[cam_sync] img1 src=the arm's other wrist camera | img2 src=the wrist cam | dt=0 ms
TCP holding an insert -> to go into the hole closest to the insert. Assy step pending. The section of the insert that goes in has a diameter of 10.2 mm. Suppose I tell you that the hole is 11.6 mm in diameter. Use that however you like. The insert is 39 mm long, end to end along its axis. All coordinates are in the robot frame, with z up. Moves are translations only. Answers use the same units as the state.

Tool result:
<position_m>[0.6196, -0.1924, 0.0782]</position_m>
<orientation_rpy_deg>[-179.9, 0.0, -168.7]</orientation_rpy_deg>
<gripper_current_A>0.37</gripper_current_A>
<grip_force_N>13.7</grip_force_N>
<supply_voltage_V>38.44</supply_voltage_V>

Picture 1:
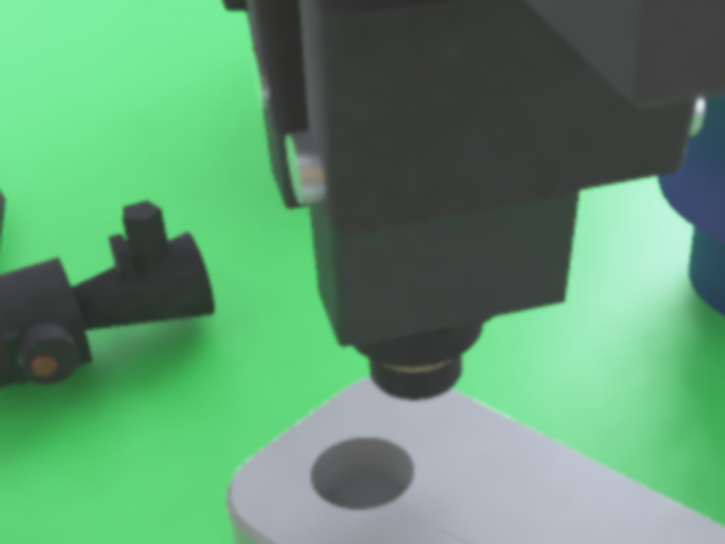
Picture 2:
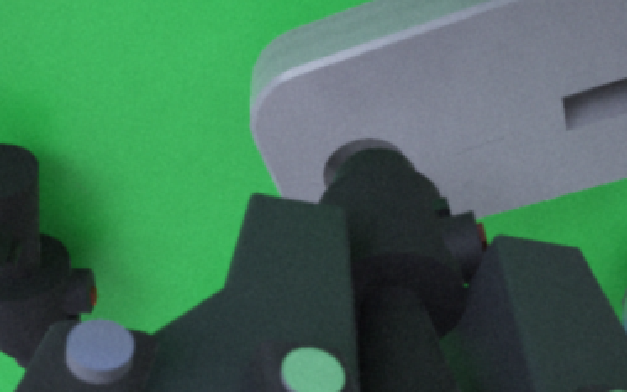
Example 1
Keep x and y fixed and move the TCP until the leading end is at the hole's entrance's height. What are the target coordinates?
[0.6196, -0.1924, 0.0673]
